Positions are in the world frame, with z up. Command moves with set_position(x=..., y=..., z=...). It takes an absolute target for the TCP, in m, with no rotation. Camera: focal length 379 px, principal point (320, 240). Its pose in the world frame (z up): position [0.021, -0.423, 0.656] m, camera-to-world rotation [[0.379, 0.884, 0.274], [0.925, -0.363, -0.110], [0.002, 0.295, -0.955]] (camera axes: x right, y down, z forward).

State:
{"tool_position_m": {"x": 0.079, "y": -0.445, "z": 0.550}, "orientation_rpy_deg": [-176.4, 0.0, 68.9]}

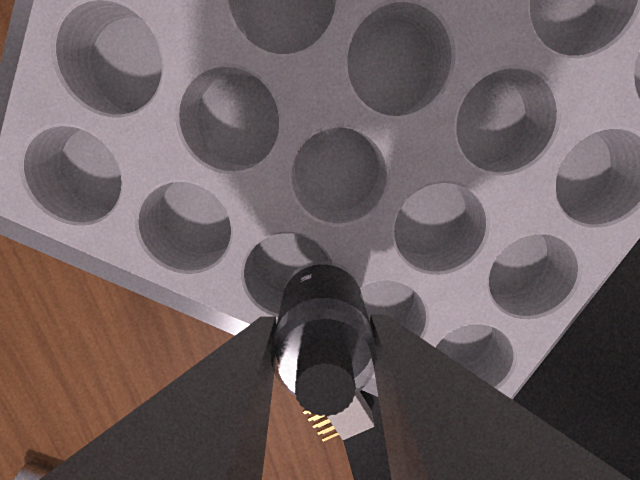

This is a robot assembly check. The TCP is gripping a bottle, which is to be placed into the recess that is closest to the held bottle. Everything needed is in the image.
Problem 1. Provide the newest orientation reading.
[-176.4, 0.0, 68.9]
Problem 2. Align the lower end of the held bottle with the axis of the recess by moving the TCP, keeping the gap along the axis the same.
set_position(x=0.068, y=-0.455, z=0.550)
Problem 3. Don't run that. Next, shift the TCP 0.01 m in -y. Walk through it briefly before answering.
Now at {"x": 0.079, "y": -0.445, "z": 0.550}
Move by {"x": 0.000, "y": -0.010, "z": 0.000}
x: 0.079 + 0.000 = 0.079
y: -0.445 - 0.010 = -0.455
z: 0.550 + 0.000 = 0.550
=> set_position(x=0.079, y=-0.455, z=0.550)
